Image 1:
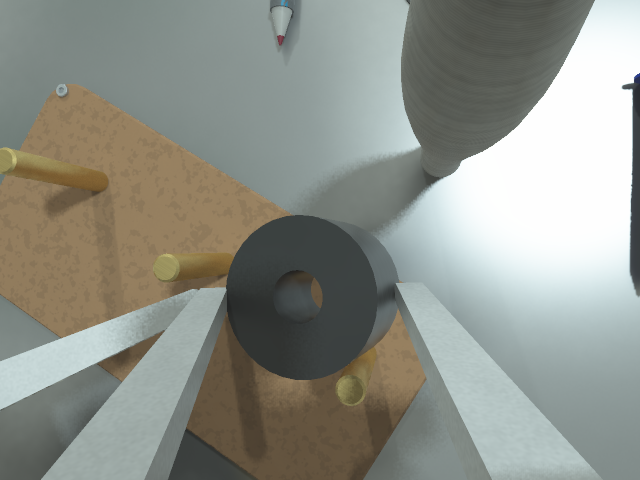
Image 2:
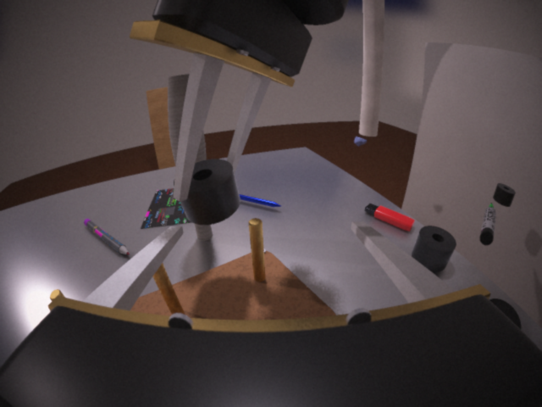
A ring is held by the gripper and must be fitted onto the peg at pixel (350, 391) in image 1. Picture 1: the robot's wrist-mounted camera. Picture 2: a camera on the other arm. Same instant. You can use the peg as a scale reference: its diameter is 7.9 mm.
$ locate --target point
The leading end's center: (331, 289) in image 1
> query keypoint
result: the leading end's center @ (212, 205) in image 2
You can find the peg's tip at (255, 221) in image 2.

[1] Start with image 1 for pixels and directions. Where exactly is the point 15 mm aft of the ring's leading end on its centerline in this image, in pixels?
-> (309, 294)
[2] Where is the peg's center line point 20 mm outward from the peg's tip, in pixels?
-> (339, 416)
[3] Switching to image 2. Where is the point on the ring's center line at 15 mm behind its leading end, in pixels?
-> (205, 184)
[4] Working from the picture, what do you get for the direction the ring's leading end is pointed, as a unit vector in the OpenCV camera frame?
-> [0.11, 0.77, 0.63]
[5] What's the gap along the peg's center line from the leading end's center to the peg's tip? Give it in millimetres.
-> 6.4 mm
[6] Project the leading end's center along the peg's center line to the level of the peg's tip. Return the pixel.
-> (214, 214)
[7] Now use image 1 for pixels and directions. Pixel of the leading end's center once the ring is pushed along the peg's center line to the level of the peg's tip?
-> (335, 287)
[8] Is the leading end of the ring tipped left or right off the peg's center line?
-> Right
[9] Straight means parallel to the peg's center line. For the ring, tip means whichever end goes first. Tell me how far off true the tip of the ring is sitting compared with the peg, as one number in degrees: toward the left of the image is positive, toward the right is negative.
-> -11°
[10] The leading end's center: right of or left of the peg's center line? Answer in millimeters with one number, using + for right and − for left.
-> -3.8
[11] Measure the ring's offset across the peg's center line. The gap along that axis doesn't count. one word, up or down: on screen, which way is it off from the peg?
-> up
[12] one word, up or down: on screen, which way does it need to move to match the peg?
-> down
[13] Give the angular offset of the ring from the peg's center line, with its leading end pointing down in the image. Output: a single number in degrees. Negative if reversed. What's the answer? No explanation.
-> 0
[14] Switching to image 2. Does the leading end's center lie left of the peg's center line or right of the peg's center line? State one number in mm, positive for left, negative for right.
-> 23.3
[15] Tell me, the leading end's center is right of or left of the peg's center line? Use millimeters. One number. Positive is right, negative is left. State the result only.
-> -23.3
